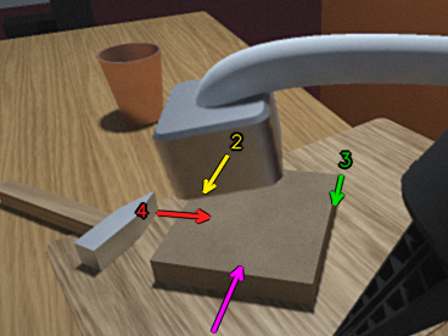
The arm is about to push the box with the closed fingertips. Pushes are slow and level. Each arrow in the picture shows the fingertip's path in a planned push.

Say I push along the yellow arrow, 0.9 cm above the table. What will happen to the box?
It slides, and turns counterclockwise by about 15° (seen from above).
